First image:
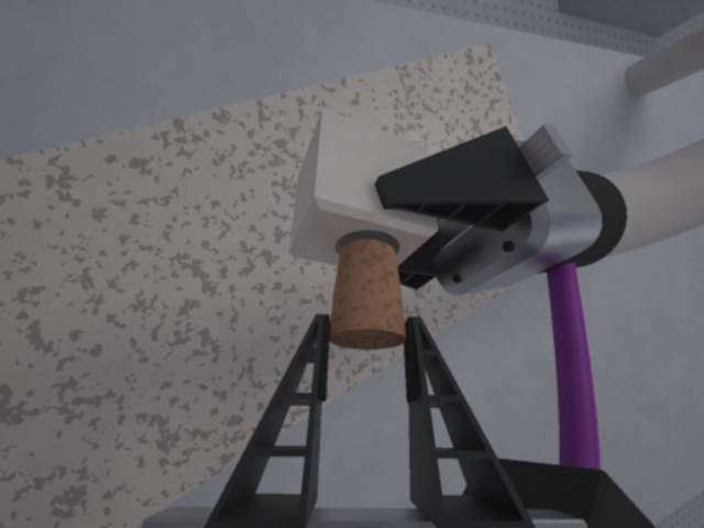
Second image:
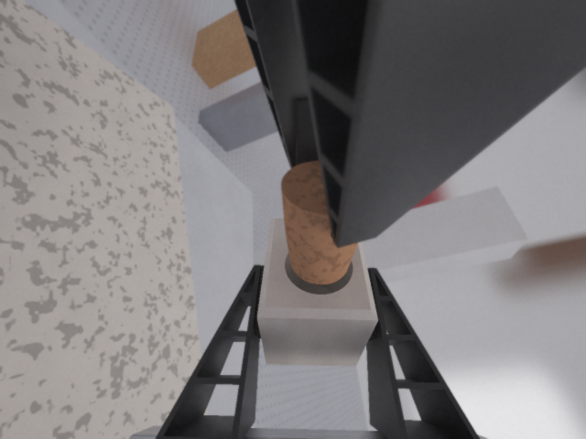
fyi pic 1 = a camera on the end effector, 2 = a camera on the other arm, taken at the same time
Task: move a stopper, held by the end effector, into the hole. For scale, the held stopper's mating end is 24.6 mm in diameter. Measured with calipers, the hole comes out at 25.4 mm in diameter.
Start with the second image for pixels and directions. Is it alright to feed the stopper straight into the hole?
Yes. It's lined up and straight, so guide it straight in.
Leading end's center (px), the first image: (367, 254)
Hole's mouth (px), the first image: (367, 248)
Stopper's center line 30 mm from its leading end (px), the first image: (367, 330)
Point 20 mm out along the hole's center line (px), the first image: (367, 295)
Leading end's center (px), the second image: (319, 259)
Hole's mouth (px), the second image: (318, 264)
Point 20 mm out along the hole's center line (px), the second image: (323, 226)
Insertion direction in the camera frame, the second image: [-0.02, 0.72, 0.69]
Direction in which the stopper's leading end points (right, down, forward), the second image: [-0.02, 0.73, 0.68]
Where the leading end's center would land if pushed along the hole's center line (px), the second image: (318, 264)
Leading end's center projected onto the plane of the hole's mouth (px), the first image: (367, 248)
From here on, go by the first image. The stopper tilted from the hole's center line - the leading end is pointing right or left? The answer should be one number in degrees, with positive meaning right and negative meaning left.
0.5
